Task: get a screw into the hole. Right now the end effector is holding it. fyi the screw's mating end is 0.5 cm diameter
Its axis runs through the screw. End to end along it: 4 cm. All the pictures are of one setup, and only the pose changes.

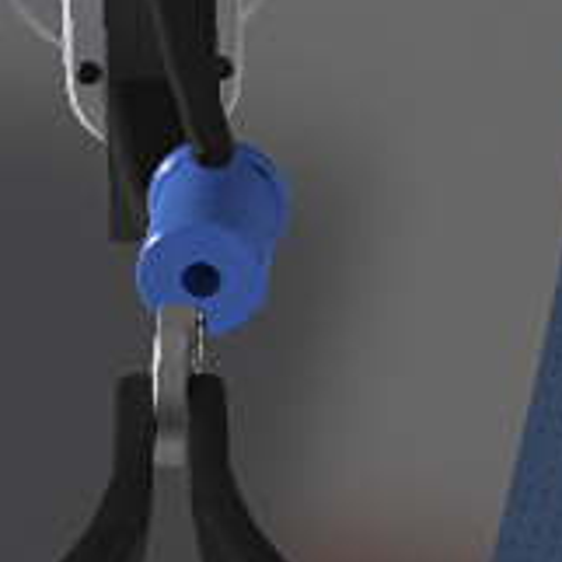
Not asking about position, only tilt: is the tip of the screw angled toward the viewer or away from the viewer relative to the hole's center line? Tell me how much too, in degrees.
21° away
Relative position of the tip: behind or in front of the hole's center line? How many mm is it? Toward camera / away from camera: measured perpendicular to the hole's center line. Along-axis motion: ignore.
1.4 mm behind
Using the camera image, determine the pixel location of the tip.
x=186, y=324

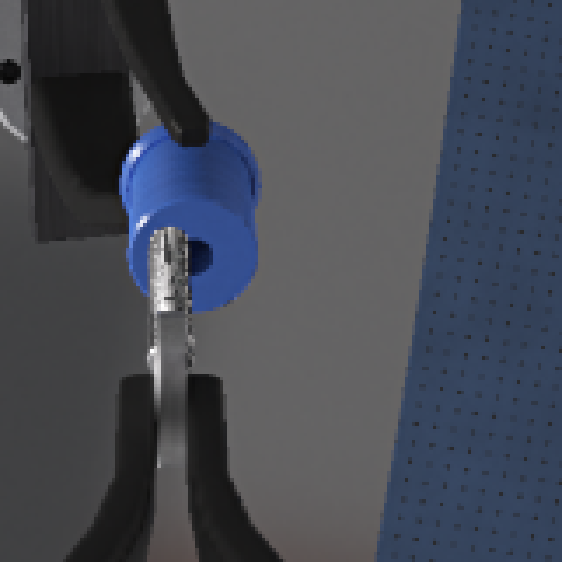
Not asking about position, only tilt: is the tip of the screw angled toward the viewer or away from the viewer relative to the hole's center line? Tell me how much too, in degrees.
0°
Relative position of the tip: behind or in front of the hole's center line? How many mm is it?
6.5 mm in front
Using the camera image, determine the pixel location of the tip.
x=169, y=243

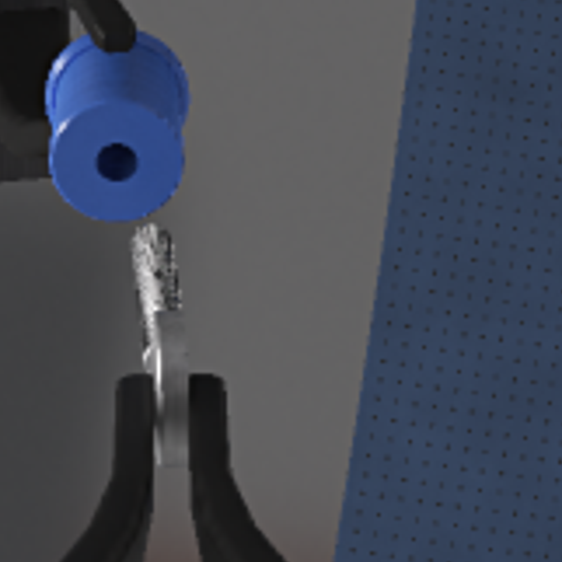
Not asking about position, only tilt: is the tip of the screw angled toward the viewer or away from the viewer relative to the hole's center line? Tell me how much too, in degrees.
0°
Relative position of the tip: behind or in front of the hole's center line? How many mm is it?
6.9 mm behind
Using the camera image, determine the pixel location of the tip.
x=151, y=241

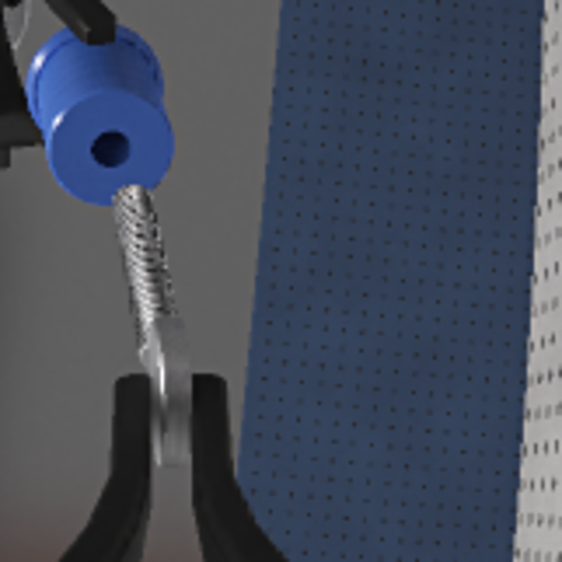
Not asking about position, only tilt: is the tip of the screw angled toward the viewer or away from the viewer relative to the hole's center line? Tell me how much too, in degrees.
10° toward
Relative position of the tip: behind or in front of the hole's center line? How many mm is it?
1.5 mm in front
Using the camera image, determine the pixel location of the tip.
x=132, y=200

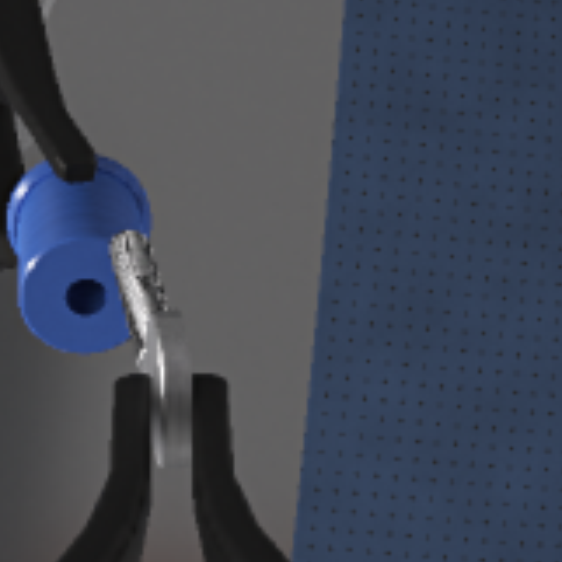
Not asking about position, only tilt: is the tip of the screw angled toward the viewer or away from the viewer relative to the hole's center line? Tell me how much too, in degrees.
0°
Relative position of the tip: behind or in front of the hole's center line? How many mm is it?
7.5 mm in front
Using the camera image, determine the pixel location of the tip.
x=128, y=246

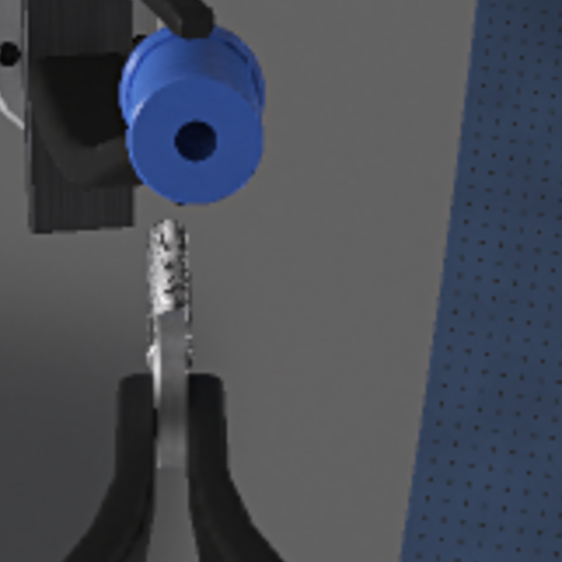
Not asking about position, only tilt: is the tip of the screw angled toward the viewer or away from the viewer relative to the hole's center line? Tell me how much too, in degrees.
7° toward
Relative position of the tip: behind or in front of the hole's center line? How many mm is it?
10.2 mm behind
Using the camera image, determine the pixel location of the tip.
x=167, y=236

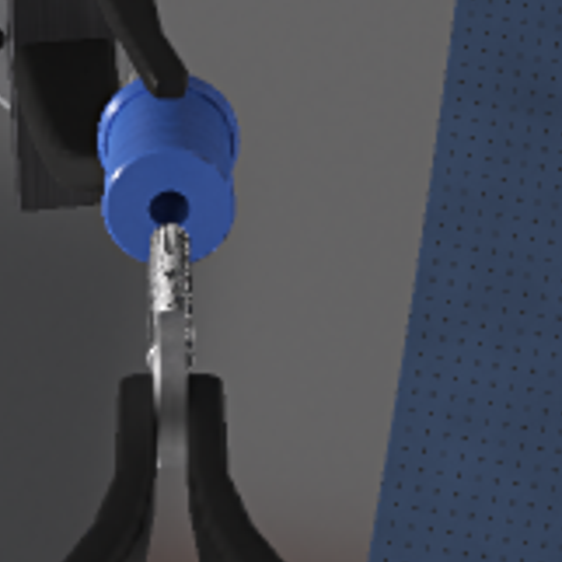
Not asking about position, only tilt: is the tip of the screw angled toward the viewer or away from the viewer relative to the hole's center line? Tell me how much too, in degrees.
0°
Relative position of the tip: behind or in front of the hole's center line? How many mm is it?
0.0 mm
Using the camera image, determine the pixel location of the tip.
x=169, y=241
